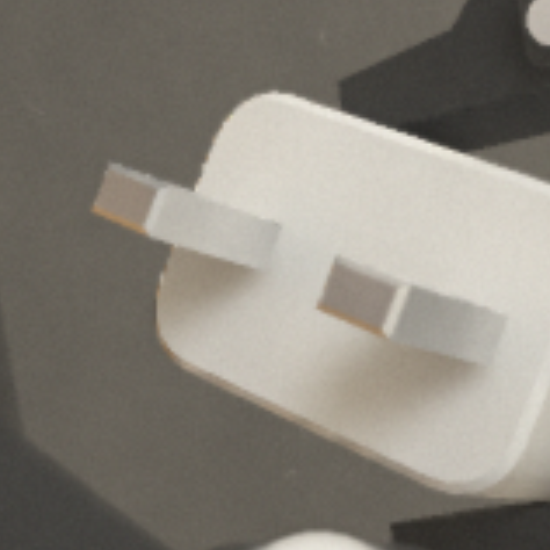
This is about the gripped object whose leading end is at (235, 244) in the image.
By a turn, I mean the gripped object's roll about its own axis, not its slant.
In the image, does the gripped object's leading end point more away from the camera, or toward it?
Toward
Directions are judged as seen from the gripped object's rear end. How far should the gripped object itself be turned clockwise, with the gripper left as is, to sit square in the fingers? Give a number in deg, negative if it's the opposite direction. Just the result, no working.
28
